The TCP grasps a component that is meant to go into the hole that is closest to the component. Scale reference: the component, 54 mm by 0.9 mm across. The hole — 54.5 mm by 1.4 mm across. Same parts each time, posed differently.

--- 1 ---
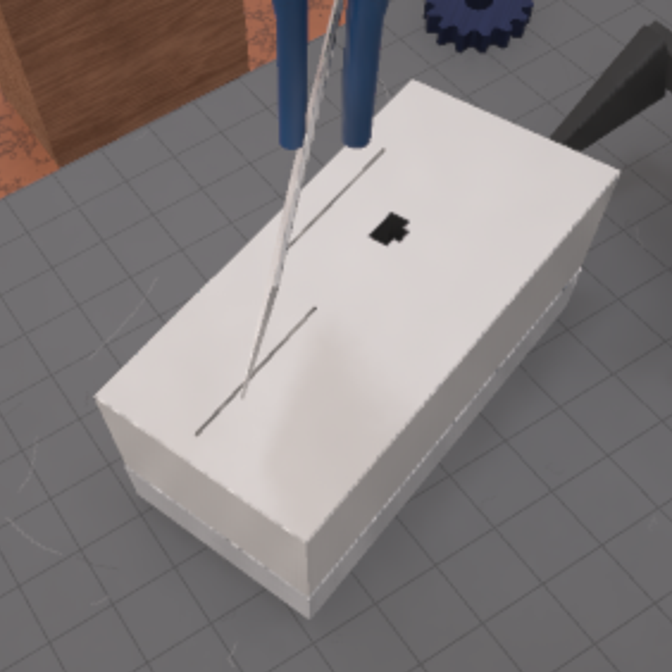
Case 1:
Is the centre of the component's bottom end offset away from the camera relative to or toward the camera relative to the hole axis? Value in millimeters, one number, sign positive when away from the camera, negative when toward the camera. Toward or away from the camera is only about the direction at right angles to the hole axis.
-5

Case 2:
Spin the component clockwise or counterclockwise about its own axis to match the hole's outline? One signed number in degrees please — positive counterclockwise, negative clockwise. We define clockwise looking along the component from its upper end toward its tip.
-26
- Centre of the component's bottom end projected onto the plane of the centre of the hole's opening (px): [276, 382]

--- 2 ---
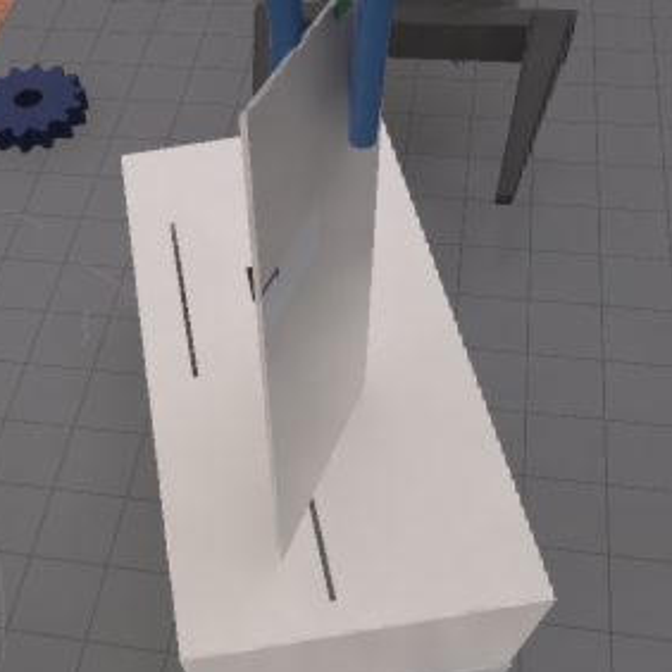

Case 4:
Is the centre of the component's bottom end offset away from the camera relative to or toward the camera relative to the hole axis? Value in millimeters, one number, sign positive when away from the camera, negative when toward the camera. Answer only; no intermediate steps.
4

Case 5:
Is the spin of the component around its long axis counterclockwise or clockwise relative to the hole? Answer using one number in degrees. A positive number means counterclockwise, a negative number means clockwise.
-31
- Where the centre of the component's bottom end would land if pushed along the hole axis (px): [324, 474]

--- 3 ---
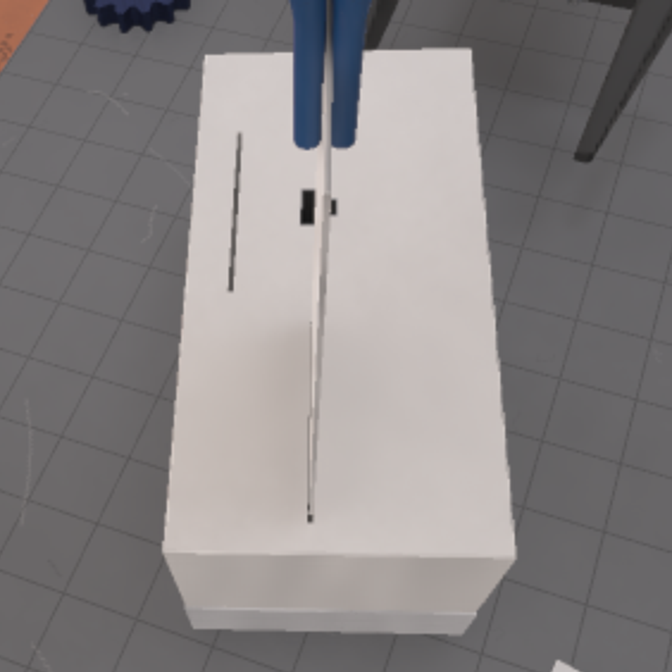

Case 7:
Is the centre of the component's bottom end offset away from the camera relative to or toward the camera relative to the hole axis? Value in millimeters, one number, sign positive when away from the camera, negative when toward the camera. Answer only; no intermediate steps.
0

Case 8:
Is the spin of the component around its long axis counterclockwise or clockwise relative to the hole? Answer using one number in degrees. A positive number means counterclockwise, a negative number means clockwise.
0
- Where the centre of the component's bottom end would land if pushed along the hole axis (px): [312, 417]

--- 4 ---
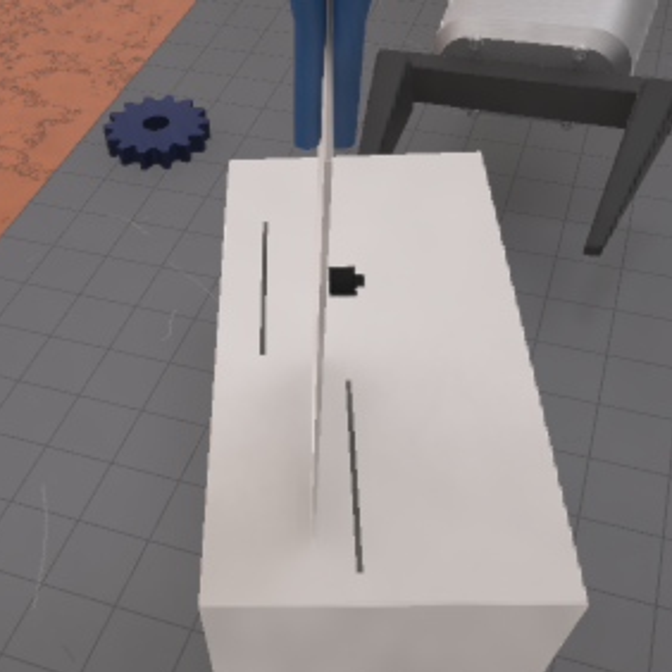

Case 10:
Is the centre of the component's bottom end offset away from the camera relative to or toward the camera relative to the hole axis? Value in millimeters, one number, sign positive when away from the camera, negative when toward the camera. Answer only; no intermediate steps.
7

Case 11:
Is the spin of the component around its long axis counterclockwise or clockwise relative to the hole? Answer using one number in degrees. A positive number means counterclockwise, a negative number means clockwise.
-1
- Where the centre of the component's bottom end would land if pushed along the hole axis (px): [313, 441]

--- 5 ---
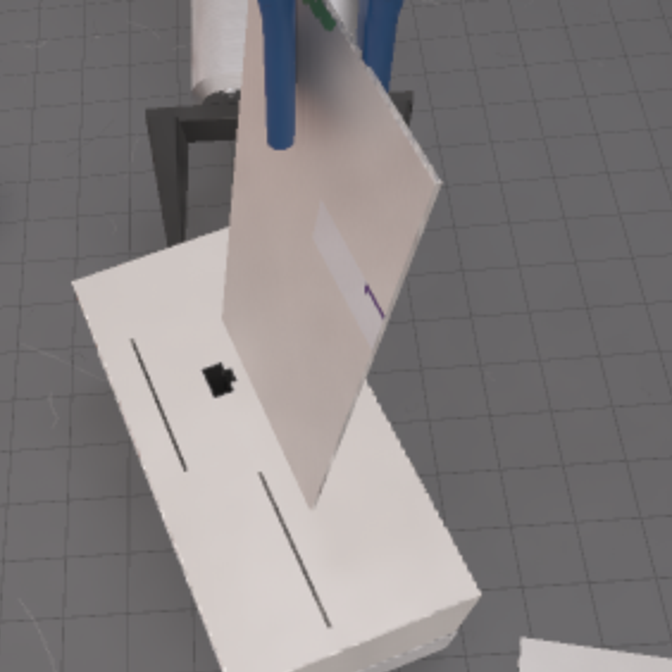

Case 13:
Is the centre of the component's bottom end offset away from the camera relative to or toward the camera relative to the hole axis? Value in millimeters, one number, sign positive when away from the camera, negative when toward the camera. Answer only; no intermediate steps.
9

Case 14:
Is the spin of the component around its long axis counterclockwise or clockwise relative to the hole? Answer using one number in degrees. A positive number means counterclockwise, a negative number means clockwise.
0
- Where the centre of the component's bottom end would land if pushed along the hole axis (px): [272, 518]

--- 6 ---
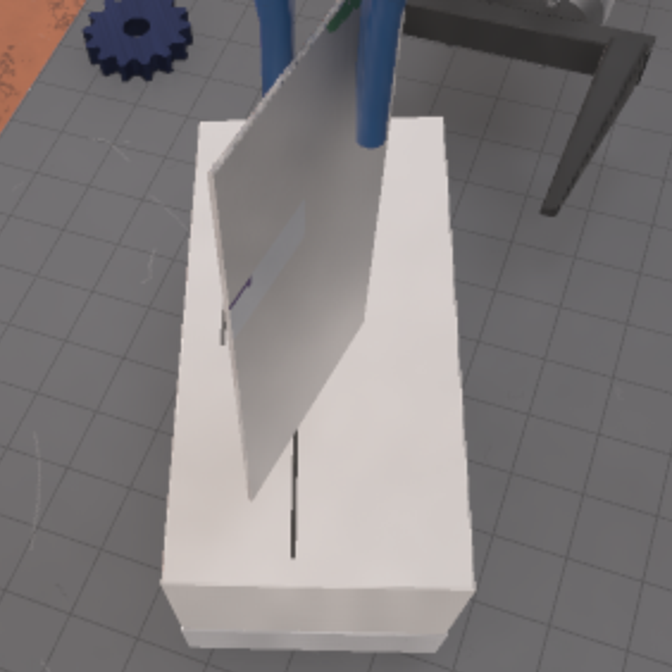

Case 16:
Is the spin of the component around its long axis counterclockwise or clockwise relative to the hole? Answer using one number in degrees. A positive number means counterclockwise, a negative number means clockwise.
-28
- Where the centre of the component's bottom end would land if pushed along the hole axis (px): [306, 461]

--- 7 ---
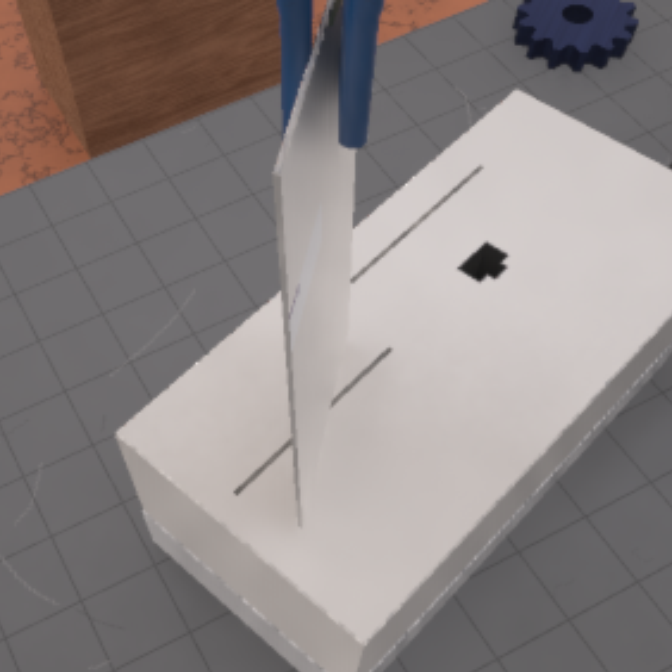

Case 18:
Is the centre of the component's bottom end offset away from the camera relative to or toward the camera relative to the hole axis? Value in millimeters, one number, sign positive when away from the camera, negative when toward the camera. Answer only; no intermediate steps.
-4

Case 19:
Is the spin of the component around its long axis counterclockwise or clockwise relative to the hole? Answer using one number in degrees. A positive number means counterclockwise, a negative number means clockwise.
30
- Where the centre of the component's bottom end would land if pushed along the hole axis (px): [324, 433]

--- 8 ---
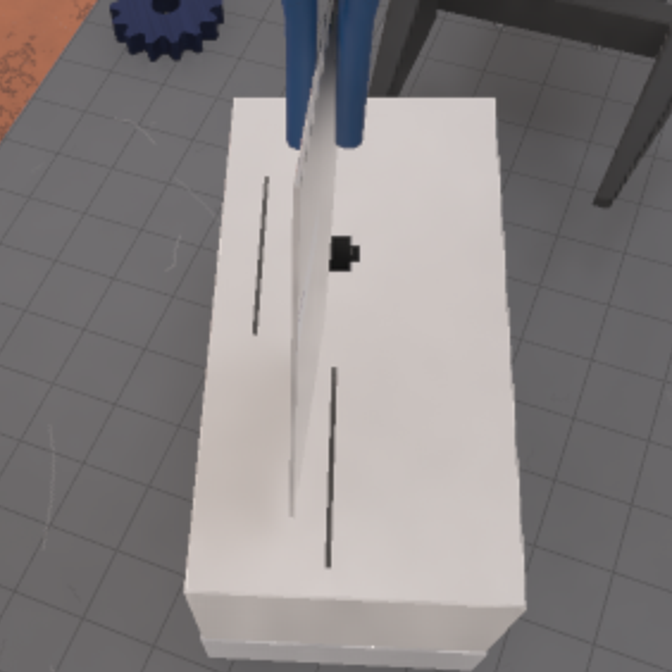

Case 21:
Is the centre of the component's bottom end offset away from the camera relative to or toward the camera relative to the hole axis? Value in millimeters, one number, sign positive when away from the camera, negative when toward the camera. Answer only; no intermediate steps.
6

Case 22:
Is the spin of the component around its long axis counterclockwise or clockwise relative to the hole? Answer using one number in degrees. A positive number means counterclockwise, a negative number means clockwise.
-6
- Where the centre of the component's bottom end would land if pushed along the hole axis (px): [307, 440]
